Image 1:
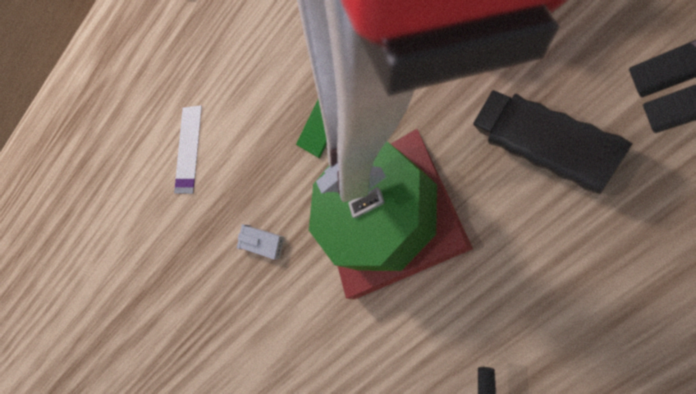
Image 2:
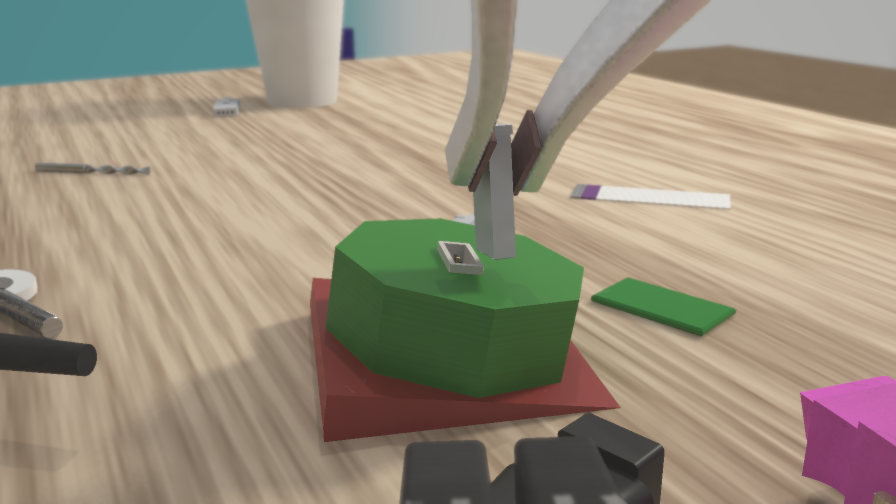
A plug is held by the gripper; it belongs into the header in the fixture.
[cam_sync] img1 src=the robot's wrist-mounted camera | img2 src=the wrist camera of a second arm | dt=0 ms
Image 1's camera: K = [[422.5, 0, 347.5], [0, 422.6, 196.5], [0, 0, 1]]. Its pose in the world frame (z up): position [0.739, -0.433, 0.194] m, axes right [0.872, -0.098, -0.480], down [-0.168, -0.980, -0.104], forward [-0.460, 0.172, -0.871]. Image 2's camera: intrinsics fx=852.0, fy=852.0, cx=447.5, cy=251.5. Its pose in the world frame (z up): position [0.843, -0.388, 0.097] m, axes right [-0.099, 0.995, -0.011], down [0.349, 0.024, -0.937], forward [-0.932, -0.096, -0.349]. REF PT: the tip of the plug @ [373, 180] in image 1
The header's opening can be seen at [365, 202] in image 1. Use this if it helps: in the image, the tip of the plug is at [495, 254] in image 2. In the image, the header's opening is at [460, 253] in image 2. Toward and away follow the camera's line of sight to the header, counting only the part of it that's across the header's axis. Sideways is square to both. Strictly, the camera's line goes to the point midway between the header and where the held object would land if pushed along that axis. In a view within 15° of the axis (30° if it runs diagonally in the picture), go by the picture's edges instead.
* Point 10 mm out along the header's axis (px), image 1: [353, 196]
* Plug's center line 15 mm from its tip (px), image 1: [352, 178]
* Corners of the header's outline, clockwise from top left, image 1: [351, 203], [375, 190], [379, 200], [354, 214]
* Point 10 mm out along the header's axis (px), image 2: [467, 212]
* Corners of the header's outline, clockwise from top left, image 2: [443, 242], [465, 244], [478, 264], [454, 262]
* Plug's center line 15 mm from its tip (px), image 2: [492, 186]
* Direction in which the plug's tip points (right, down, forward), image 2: [0.06, 0.98, 0.19]
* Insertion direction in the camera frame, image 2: [-0.16, 0.94, 0.31]
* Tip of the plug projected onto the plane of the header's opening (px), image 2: [492, 268]
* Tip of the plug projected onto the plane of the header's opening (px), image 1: [376, 182]
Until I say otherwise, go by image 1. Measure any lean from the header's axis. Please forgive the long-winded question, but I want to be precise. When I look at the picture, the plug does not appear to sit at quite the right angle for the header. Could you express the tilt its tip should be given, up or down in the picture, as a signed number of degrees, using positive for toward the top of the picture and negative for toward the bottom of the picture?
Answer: -14.2°
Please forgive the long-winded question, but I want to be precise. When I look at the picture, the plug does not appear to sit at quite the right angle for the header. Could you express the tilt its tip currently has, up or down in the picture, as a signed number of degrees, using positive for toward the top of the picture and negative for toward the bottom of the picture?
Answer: +14.2°
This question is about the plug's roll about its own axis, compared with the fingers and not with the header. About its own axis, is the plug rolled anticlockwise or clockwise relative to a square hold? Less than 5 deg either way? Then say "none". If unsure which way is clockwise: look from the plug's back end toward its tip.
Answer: none
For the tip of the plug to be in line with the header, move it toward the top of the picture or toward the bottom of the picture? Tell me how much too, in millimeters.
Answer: Down, 10.0 mm
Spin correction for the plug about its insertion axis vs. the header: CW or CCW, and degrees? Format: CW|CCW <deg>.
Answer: CW 4.0
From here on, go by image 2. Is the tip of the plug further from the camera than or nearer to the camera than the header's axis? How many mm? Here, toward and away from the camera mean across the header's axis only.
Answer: Nearer, 6.3 mm
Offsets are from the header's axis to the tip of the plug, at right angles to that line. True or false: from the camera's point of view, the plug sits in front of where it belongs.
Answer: True
